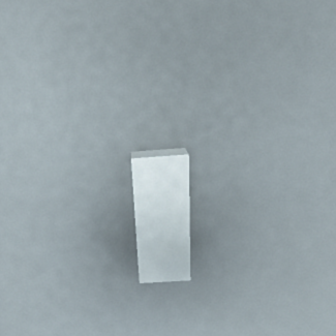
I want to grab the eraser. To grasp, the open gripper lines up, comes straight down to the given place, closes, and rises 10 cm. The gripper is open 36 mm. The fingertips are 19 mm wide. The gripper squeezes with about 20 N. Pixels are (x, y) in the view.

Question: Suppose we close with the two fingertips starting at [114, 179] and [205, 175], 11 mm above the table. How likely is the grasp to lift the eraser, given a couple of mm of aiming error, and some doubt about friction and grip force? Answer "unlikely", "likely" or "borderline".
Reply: borderline
